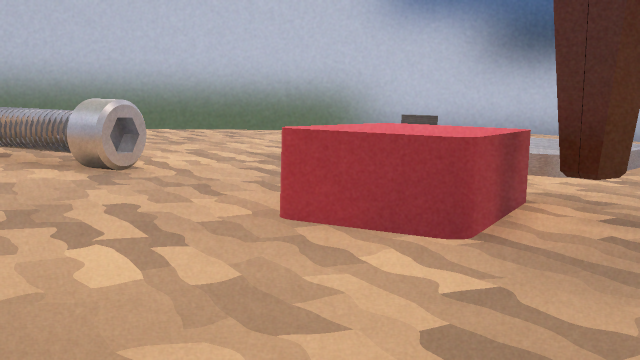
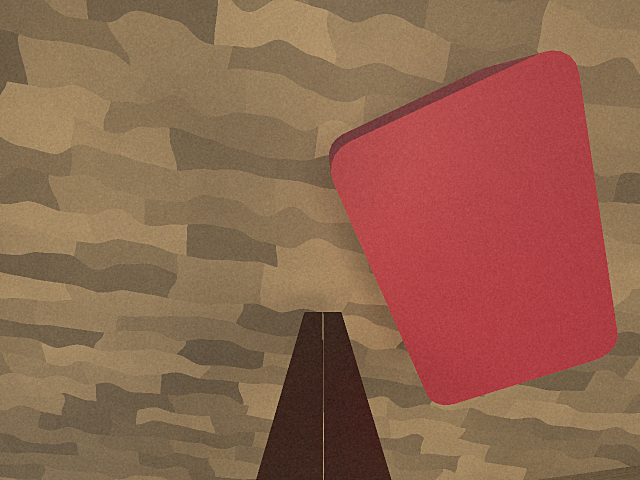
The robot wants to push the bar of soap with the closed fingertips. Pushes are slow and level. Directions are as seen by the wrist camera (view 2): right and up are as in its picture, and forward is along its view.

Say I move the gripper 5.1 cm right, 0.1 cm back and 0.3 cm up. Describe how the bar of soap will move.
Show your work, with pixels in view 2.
The push goes from [323, 330] to [482, 322].
In view 2, it goes mostly right.
The center of mass is at [468, 246].
The push's line passes below the center of mass.
Pushing right, below the center of mass, turns it counterclockwise.
Answer: It slides, and turns counterclockwise by about 35° (seen from above).

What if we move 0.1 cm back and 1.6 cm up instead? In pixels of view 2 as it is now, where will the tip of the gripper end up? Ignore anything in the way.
[323, 282]
